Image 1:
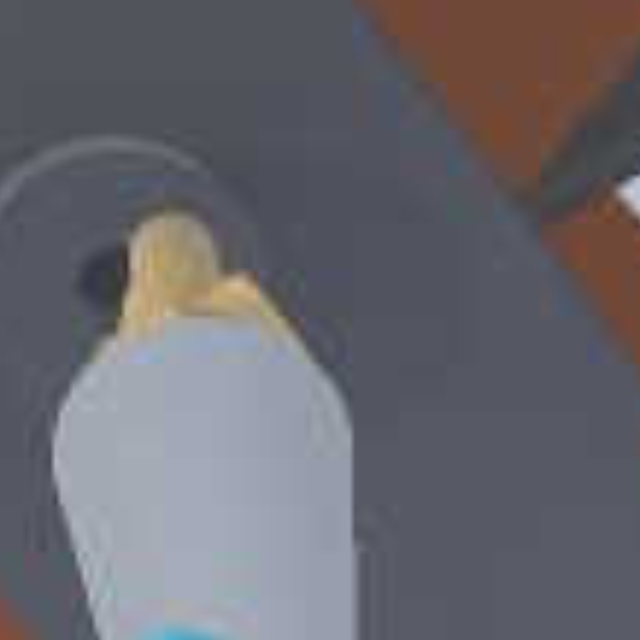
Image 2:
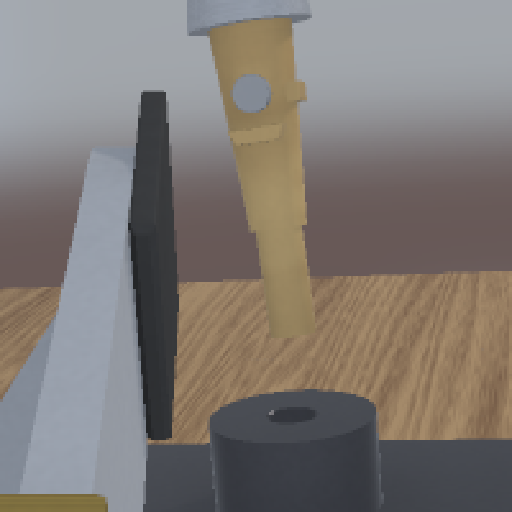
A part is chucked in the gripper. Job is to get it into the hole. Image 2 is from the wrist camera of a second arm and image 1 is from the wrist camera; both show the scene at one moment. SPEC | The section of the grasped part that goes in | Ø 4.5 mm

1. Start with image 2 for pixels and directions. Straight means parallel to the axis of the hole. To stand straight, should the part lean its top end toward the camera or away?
toward
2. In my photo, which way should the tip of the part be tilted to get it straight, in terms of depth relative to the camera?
Away from the camera
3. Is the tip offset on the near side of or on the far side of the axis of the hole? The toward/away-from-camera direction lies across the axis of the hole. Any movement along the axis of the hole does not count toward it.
Near side
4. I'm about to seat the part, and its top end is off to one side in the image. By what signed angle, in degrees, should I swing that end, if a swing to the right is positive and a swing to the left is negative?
4°
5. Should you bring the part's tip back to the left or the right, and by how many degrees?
The left, 4°
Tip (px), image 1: (172, 252)
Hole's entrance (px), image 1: (121, 290)
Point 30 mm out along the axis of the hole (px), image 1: (168, 385)
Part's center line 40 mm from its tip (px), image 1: (217, 554)
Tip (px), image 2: (293, 334)
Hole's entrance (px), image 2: (292, 415)
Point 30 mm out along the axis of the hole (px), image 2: (269, 119)
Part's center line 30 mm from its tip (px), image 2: (249, 26)
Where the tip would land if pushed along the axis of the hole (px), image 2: (300, 426)
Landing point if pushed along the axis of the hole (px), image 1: (157, 232)
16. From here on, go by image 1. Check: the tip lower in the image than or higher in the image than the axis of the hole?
Higher
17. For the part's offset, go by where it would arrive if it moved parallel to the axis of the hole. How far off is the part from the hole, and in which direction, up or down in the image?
3.5 mm up
